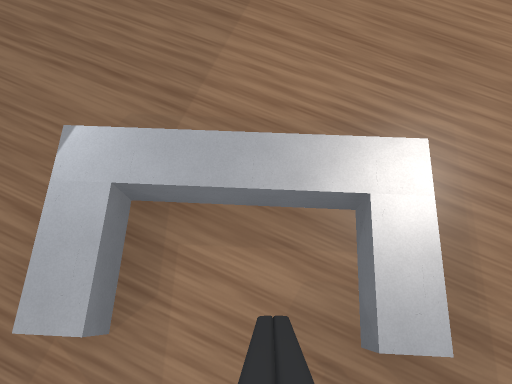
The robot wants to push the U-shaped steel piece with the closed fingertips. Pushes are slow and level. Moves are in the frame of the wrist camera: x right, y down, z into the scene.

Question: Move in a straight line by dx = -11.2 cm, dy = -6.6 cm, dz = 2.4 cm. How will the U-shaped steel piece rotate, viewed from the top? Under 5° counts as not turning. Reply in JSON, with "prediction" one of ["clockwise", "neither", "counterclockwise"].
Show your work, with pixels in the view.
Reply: The push goes from [272, 326] to [32, 166].
In the view, it goes mostly left.
The center of mass is at [240, 208].
The push's line passes below the center of mass.
Pushing left, below the center of mass, turns it clockwise.
Answer: {"prediction": "clockwise"}

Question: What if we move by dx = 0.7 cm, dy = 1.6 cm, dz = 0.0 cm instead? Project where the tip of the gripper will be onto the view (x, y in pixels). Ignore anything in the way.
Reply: [289, 366]

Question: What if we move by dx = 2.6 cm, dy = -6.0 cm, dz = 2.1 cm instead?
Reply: [326, 179]
